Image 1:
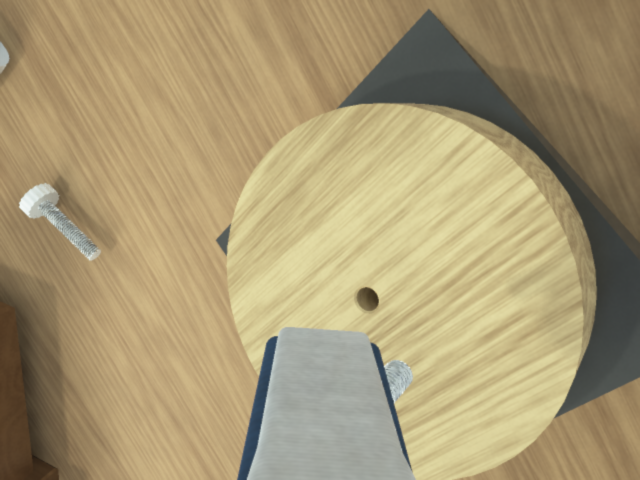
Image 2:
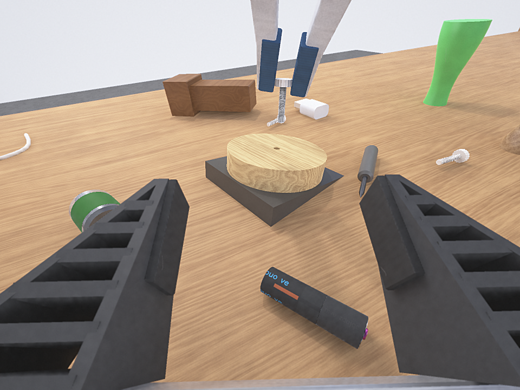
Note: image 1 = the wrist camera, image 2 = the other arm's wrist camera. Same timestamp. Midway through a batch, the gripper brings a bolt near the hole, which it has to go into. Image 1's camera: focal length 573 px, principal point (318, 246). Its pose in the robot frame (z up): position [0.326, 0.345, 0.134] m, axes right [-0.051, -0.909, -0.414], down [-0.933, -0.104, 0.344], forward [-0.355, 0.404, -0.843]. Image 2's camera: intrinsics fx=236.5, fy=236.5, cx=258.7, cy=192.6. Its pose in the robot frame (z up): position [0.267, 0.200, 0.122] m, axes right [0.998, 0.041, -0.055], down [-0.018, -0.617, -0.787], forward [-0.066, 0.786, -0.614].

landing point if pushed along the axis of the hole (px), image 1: (454, 322)
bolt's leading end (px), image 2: (280, 122)
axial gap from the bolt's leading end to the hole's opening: 27.1 mm
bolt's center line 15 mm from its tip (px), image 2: (282, 100)
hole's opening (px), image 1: (366, 299)
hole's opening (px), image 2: (276, 148)
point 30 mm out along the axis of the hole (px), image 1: (289, 346)
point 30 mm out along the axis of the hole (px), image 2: (281, 112)
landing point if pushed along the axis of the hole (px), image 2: (276, 156)
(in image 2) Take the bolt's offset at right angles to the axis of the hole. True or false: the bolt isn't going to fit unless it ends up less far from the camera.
False
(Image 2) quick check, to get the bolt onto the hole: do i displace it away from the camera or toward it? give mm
away from the camera, 20.1 mm
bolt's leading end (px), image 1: (399, 372)
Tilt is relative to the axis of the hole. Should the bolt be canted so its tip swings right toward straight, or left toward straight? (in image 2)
Left
